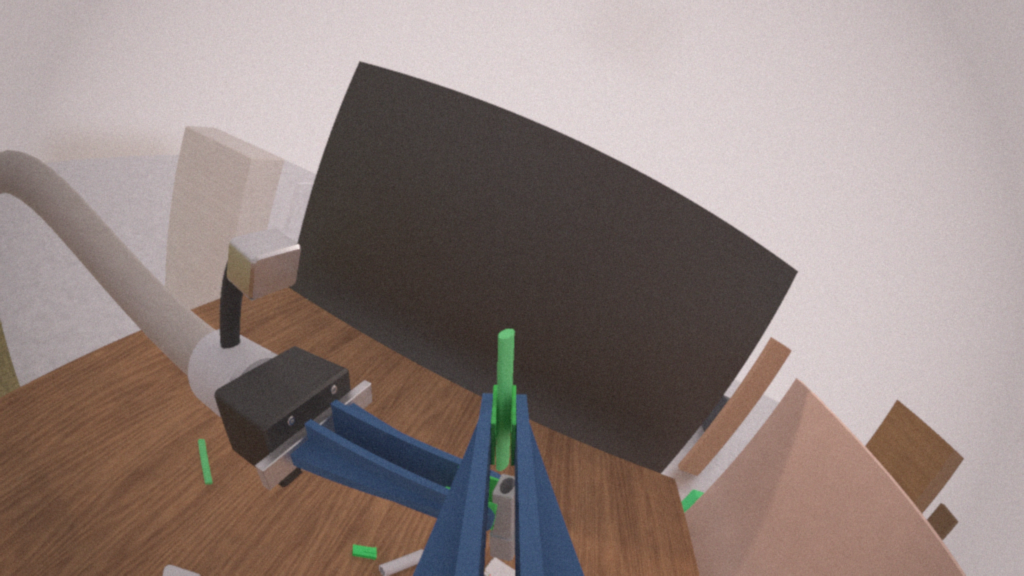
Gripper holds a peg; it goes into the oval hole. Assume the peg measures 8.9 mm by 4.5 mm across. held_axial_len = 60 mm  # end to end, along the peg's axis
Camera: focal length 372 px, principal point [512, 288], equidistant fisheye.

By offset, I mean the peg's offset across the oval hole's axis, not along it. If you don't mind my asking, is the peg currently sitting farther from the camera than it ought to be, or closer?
farther
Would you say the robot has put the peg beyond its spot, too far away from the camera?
Yes
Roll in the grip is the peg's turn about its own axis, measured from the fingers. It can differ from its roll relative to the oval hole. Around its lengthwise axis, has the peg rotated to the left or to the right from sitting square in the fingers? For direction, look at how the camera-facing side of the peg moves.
left
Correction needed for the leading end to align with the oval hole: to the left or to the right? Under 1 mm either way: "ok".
right
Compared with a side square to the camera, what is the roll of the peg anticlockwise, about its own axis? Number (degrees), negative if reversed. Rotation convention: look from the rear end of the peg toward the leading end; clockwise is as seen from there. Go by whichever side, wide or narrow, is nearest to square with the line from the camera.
-21
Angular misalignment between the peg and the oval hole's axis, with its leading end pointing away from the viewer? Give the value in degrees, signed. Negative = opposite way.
0
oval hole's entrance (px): [507, 485]
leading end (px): [502, 464]
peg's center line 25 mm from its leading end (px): [503, 417]
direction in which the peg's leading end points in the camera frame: [-0.03, 0.96, 0.29]
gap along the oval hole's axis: 10.6 mm
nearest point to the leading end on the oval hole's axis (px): [507, 468]
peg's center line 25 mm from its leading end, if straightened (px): [503, 416]
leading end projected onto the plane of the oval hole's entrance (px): [502, 481]
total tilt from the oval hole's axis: 0°
